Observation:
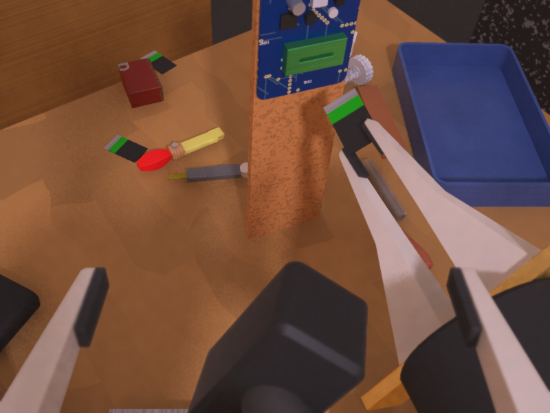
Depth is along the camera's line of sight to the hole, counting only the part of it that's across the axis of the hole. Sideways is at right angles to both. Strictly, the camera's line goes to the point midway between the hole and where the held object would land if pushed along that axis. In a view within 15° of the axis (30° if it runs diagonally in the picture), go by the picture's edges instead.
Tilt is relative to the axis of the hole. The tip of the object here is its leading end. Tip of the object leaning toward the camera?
Yes
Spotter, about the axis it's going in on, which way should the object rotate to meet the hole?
Clockwise
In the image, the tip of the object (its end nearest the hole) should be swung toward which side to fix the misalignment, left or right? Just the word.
left
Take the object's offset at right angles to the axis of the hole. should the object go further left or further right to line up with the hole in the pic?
further right
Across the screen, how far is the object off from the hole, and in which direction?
1.7 mm to the left
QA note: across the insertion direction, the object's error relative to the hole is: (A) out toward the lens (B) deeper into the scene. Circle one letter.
A
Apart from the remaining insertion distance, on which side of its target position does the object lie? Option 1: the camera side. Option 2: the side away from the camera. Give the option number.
1
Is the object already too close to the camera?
Yes
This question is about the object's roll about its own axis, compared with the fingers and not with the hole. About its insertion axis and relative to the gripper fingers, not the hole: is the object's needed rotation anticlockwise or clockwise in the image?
anticlockwise
